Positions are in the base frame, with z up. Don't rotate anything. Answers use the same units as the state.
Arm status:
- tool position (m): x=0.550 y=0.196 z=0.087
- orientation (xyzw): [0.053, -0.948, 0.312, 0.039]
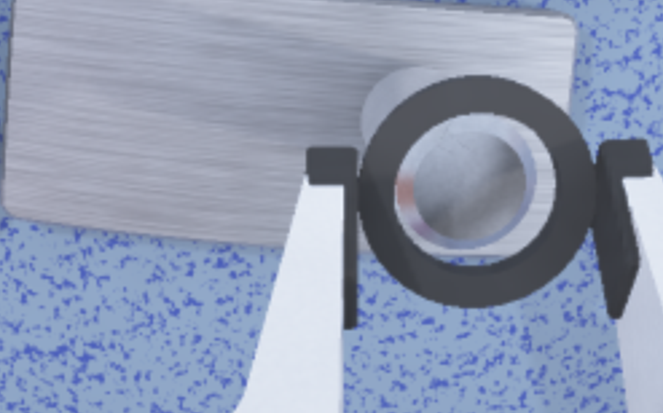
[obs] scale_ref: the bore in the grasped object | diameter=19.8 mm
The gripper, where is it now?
x=0.550 y=0.196 z=0.087
